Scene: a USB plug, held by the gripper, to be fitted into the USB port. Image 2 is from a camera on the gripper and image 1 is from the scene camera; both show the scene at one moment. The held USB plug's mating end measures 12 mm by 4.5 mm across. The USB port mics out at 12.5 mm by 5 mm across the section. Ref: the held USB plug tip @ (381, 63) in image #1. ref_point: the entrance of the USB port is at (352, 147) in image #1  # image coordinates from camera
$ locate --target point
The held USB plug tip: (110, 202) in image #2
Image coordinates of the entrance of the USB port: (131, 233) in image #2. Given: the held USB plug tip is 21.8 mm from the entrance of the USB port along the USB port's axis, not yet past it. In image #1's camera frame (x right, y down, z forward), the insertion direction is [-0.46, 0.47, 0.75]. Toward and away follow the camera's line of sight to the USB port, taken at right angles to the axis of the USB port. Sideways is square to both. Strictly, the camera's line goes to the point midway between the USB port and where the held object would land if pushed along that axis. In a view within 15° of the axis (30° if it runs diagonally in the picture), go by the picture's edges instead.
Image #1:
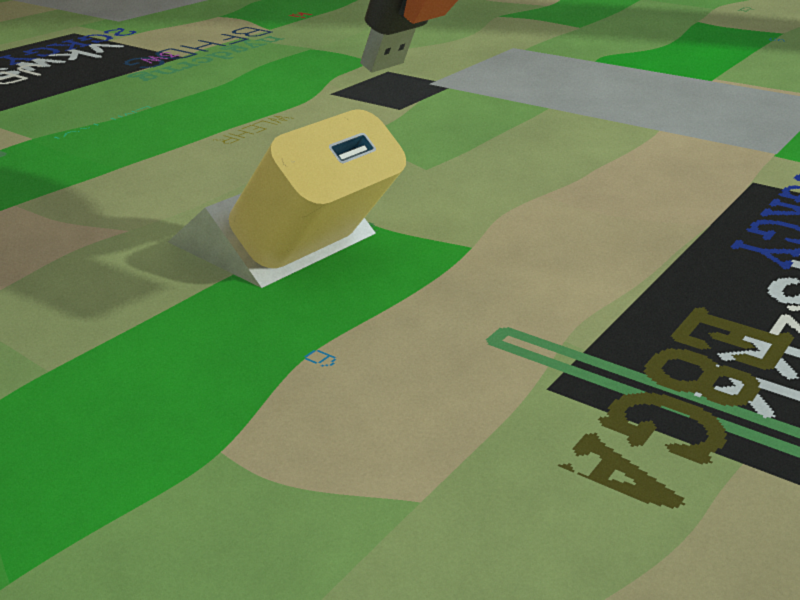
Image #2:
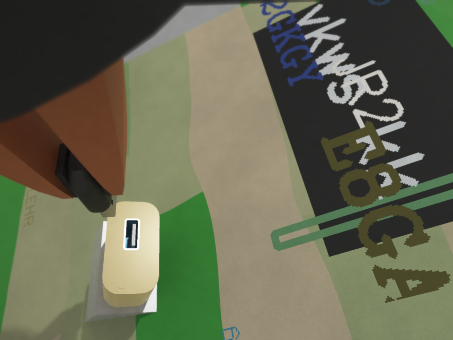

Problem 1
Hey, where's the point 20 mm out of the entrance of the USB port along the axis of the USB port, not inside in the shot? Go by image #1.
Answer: (387, 100)

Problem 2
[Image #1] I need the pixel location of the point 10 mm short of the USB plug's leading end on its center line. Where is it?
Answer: (393, 28)

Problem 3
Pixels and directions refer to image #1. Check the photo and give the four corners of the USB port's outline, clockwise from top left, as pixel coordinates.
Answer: (330, 146), (363, 134), (374, 148), (341, 161)

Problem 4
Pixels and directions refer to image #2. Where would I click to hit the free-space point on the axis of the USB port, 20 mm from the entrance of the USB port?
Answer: (134, 216)

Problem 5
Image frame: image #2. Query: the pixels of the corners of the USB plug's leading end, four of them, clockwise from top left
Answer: (105, 188), (117, 187), (115, 216), (102, 217)

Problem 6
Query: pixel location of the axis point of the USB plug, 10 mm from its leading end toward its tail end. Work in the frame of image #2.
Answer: (102, 190)

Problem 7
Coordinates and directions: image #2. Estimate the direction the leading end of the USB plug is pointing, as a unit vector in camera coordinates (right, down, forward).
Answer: [-0.02, 0.49, 0.87]

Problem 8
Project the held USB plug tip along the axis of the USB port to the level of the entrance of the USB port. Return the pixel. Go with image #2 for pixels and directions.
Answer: (110, 223)

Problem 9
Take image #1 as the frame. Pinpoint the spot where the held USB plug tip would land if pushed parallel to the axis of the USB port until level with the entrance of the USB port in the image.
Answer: (345, 117)

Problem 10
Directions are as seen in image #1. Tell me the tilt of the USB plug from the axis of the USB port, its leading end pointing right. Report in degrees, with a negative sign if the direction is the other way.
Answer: 13

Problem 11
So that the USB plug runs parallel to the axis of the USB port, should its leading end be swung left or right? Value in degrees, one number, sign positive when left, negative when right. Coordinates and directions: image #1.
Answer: 13

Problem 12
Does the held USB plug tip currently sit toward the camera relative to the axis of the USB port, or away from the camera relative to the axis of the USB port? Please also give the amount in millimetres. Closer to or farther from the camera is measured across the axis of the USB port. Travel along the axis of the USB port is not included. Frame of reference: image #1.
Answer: 8.0 mm away

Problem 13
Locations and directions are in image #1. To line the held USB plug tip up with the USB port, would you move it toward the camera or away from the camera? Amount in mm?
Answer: 8.0 mm toward

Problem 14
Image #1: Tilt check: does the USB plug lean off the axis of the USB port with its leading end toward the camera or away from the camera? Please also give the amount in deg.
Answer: 7° toward

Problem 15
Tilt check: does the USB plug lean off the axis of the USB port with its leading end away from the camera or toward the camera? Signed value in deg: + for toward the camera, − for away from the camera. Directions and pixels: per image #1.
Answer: 7

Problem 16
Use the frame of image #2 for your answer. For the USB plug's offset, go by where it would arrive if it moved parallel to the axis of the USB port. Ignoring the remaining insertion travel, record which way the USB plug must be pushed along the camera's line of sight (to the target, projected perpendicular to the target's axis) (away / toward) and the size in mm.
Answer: Toward, 4.4 mm

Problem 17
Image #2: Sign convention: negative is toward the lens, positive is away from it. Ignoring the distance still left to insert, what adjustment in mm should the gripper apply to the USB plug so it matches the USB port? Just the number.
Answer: -4.4
